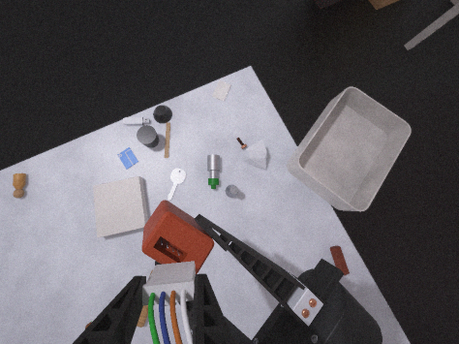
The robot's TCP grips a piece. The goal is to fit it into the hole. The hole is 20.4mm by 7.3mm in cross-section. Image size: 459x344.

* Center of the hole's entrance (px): (170, 250)
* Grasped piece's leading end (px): (175, 269)
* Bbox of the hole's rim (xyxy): [153, 236, 187, 264]
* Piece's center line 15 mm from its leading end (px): (171, 282)
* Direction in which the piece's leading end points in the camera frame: [-0.04, 0.17, 0.98]
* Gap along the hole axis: 24.9 mm
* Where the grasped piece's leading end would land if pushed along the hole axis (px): (172, 251)
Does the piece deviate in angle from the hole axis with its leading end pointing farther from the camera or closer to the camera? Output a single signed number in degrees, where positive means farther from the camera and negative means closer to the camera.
6
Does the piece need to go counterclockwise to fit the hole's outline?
No
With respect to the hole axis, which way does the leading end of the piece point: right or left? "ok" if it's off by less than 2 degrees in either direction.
Right
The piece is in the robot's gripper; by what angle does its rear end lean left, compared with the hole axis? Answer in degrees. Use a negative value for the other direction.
11
